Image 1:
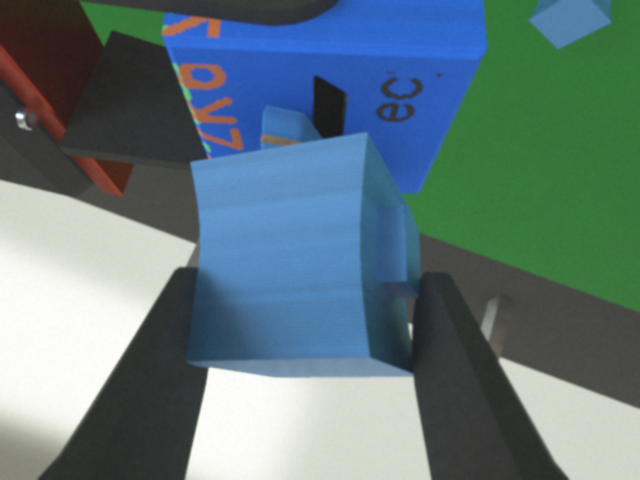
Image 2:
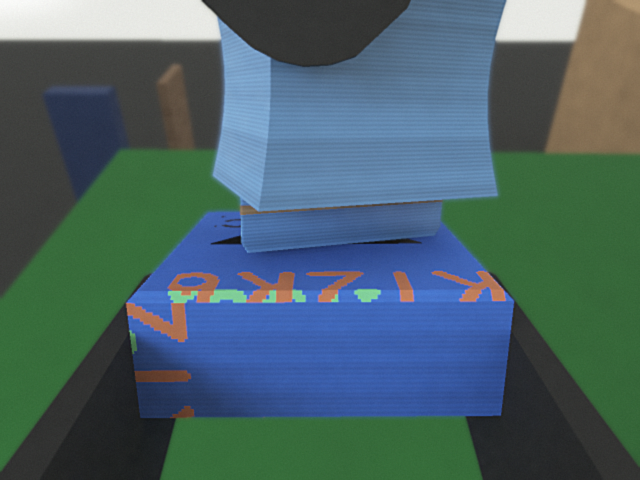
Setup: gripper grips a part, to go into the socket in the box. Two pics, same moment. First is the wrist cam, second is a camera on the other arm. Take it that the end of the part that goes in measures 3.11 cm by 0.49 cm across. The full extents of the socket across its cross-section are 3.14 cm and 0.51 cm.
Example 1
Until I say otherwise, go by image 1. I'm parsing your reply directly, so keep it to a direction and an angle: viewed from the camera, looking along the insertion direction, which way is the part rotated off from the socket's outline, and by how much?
counterclockwise 21°
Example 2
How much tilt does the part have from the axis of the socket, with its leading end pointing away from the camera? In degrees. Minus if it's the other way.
-1
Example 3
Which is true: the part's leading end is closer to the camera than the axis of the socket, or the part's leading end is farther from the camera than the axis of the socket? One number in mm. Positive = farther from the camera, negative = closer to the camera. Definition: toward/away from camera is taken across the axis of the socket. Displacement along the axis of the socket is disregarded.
3.7
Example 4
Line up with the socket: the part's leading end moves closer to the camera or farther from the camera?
Closer
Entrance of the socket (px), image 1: (327, 135)
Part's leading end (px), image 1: (315, 149)
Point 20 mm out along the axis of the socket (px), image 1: (324, 249)
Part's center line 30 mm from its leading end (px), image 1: (312, 321)
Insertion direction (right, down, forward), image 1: [0.03, -0.95, 0.32]
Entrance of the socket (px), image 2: (316, 239)
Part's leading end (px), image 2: (341, 239)
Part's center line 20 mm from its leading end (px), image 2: (345, 98)
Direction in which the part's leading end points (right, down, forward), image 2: [-0.02, 0.96, 0.29]
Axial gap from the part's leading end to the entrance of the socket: 0.5 mm
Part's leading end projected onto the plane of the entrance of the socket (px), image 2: (341, 242)
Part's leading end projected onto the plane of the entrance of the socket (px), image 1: (315, 146)
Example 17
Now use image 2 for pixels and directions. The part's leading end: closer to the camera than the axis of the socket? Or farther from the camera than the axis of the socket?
Closer
